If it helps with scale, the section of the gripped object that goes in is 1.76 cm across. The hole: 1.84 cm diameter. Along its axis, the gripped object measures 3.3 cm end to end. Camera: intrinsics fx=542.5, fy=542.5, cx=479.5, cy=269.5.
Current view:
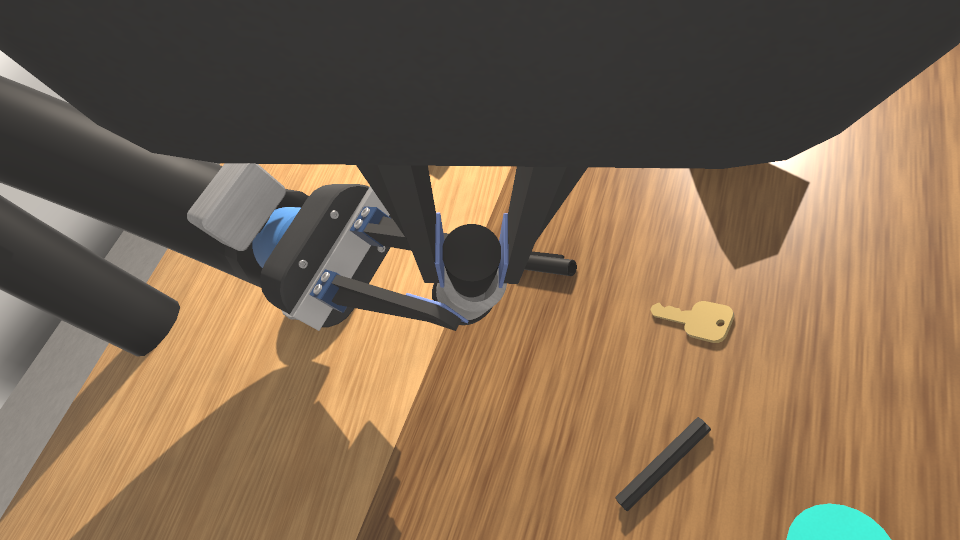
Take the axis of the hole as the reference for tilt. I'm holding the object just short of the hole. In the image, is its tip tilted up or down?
Down
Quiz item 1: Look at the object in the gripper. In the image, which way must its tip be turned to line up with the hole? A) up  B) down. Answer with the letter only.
A
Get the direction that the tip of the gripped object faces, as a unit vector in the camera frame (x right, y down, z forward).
[-0.02, 0.25, 0.97]
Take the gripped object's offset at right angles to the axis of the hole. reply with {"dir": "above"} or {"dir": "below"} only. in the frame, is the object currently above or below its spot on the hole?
{"dir": "below"}
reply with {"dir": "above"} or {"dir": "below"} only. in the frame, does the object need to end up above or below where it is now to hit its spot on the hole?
{"dir": "above"}
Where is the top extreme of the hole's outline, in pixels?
(475, 255)
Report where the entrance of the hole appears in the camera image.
(475, 278)
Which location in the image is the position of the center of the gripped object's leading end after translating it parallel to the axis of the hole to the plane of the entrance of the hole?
(467, 282)
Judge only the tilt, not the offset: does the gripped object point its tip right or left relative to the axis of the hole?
Right
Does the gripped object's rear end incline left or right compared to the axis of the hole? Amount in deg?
Left, 7°
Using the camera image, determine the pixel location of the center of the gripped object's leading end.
(471, 277)
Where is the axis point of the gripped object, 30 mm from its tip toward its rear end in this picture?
(471, 254)
